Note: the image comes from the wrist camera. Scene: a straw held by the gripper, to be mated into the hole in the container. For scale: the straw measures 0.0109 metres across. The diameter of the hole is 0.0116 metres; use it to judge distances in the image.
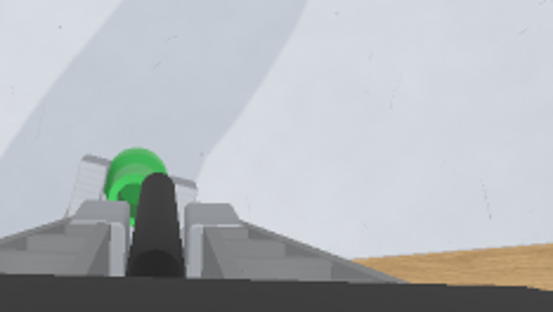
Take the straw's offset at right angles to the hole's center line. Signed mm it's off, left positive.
-7.5 mm
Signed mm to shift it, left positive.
7.5 mm
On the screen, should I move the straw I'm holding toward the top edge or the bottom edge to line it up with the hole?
bottom
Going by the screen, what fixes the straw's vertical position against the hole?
Bring it lower
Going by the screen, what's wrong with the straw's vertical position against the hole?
It's high
